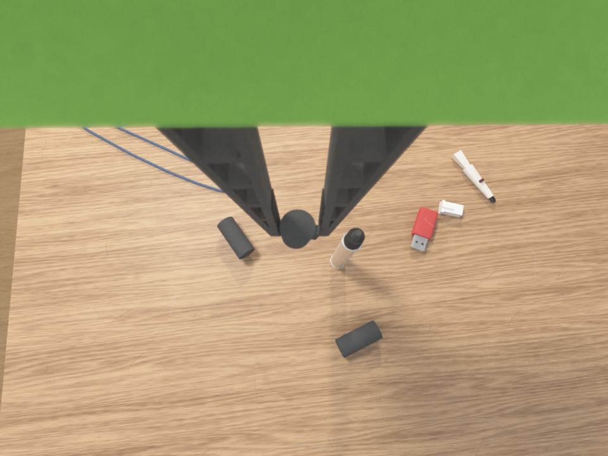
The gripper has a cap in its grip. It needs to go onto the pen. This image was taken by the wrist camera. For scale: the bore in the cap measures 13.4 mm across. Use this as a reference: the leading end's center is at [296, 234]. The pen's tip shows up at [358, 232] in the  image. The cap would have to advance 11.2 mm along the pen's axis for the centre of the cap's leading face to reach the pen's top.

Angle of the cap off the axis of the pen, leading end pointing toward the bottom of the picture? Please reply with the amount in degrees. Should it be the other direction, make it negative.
-7

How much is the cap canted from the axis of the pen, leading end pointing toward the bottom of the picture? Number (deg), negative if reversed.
-7

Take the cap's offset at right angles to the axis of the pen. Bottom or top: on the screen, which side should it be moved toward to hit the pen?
top

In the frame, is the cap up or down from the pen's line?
It's down from the line in the frame.
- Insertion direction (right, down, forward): [-0.01, 0.23, 0.97]
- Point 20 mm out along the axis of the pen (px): [365, 224]
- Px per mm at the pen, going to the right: 1.8
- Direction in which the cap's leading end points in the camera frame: [-0.04, 0.11, 0.99]
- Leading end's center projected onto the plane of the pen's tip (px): [296, 238]
